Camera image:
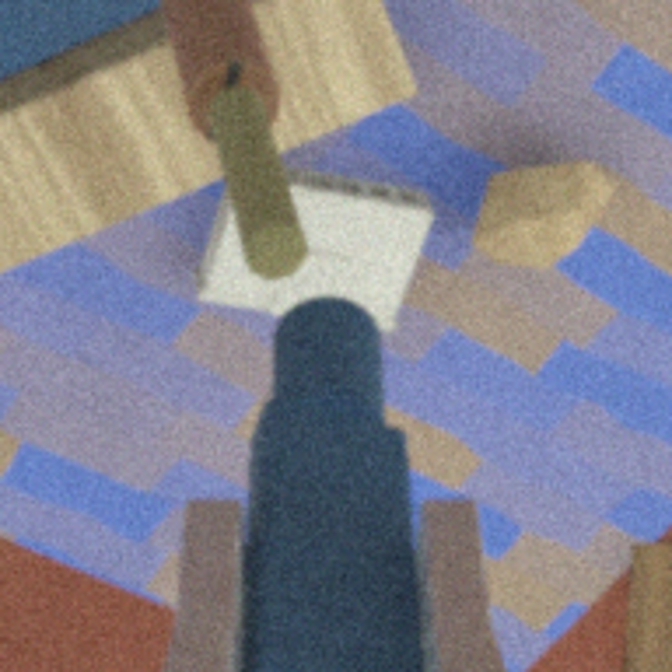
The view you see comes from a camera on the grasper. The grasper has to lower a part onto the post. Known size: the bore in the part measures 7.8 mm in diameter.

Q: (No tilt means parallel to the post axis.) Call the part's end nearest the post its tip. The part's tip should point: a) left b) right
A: a
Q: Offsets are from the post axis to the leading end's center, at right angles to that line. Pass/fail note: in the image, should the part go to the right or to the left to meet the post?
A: To the left
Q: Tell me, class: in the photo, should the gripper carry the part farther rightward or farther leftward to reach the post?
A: It should carry it farther leftward.
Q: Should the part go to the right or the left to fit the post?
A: It should go to the left.
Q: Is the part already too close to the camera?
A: No
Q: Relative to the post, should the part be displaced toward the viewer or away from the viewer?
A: Toward the viewer
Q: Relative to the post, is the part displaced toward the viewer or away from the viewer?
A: Away from the viewer
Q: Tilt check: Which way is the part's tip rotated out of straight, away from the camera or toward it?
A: The tip is rotated 4° away from the camera.
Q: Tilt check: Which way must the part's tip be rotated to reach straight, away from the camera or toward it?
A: The tip must be rotated 4° toward the camera.
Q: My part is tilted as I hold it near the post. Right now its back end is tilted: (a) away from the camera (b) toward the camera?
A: b
